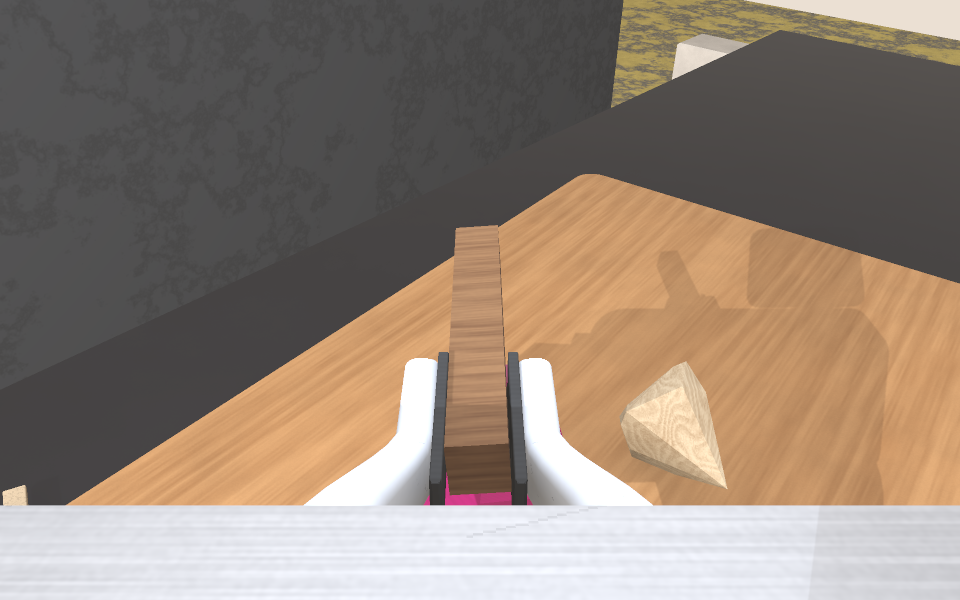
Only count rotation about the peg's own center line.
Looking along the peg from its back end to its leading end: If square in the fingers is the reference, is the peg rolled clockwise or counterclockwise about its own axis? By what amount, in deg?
4.3° counterclockwise
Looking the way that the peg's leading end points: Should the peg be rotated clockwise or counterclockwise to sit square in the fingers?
clockwise
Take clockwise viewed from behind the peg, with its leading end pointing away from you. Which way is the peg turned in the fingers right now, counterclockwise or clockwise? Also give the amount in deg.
4.3° counterclockwise
